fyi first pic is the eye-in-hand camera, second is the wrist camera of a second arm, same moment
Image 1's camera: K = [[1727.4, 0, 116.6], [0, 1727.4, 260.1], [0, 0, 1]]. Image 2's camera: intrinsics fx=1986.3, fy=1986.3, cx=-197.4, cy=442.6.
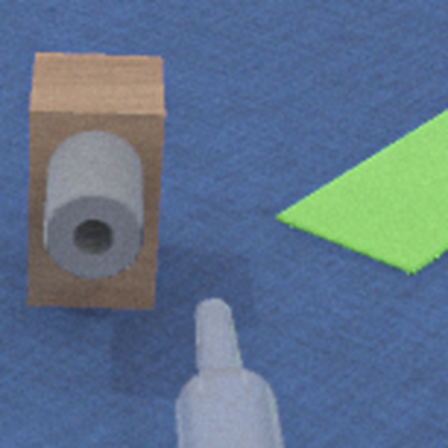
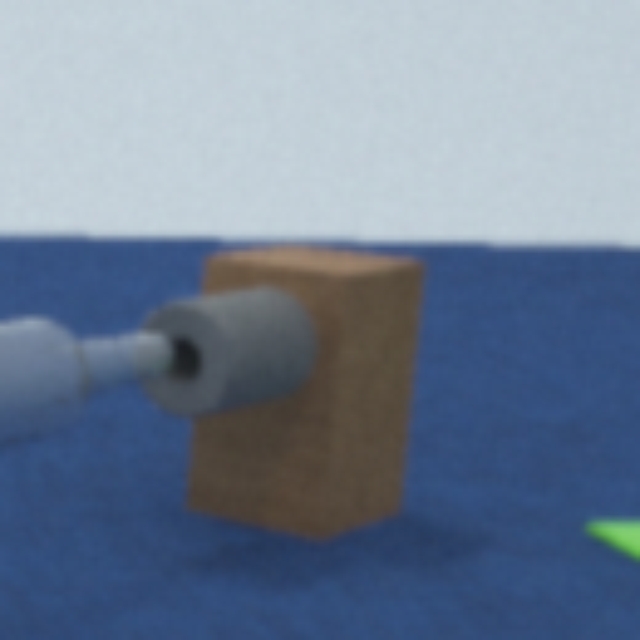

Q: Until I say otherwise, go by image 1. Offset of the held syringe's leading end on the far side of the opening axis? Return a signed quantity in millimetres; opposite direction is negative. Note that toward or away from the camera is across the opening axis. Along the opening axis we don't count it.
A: -5

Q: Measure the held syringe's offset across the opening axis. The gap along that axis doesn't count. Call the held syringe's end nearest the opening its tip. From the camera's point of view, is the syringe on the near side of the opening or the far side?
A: The near side.

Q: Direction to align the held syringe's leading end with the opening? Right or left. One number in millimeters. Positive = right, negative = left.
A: -15
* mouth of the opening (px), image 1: (93, 237)
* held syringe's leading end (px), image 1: (212, 313)
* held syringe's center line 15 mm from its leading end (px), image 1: (221, 381)
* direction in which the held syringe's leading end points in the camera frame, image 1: [-0.02, -0.50, 0.86]
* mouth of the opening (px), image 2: (181, 360)
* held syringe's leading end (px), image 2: (154, 355)
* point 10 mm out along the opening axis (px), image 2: (134, 370)
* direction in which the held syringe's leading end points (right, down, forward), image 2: [0.67, -0.14, 0.73]
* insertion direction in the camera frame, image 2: [0.68, -0.14, 0.72]
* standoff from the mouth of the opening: 29 mm
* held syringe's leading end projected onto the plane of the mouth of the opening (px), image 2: (297, 327)
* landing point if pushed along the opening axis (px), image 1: (202, 202)
